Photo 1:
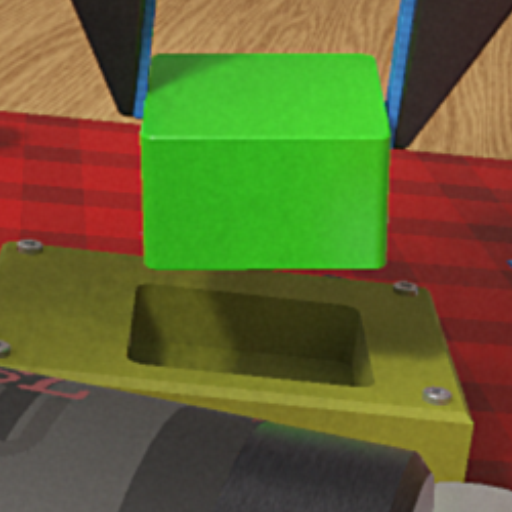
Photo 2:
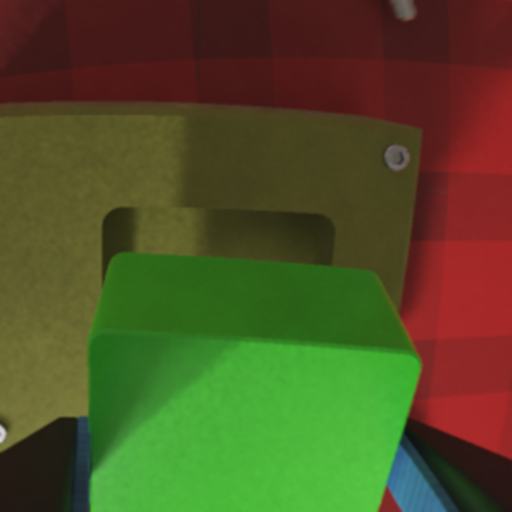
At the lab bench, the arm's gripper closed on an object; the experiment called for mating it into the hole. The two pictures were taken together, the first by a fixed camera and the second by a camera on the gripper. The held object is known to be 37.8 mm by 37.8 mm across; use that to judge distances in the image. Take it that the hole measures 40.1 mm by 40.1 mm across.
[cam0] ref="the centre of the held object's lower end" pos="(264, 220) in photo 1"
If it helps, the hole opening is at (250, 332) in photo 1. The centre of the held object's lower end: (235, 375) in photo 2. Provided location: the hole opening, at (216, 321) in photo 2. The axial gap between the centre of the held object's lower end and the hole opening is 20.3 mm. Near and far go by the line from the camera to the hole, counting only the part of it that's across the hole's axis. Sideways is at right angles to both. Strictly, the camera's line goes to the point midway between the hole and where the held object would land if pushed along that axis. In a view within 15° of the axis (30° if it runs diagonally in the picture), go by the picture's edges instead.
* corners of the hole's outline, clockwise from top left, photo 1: (136, 281), (359, 306), (376, 389), (125, 362)
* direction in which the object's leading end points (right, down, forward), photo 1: [-0.02, 0.89, 0.45]
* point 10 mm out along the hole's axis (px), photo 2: (225, 342)
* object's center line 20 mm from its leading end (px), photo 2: (241, 461)
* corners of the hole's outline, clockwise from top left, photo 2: (101, 206), (337, 214), (310, 421), (101, 422)
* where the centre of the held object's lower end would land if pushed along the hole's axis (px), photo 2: (215, 327)
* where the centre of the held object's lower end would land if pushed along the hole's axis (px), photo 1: (249, 334)

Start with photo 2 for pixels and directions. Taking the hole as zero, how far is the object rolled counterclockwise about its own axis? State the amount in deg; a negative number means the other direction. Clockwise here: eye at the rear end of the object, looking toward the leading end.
0

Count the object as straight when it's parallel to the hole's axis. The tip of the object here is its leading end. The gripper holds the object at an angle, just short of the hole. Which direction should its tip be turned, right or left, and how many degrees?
Left, 10 degrees

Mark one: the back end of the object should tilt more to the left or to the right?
right

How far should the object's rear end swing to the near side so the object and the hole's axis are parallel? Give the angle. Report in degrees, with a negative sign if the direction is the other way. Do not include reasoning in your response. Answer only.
4

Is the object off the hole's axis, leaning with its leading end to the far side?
no

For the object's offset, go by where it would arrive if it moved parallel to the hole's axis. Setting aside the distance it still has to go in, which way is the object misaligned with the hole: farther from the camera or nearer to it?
Farther

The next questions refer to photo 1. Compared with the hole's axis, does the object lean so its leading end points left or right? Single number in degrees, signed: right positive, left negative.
7

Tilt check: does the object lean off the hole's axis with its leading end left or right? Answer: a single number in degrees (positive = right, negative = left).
7
